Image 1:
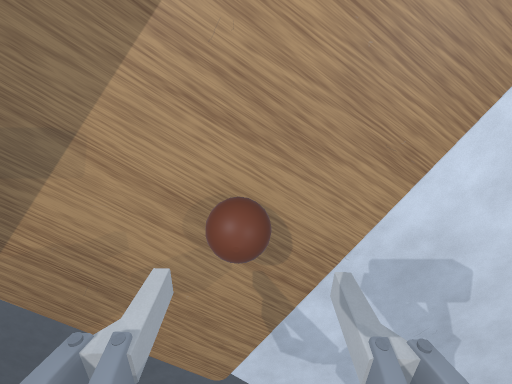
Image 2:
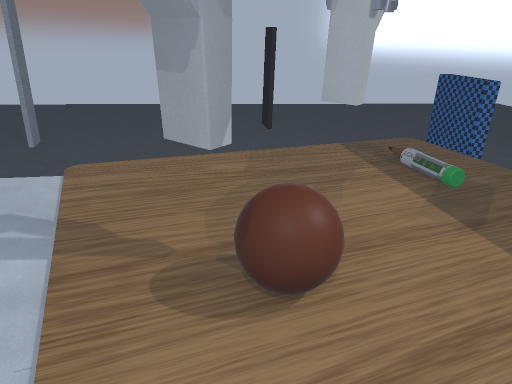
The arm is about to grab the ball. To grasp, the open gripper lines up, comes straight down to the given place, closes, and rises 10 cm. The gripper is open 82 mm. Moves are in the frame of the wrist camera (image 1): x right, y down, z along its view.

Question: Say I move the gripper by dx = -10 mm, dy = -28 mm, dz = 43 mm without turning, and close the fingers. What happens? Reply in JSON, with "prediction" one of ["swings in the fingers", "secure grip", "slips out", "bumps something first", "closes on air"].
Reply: {"prediction": "secure grip"}
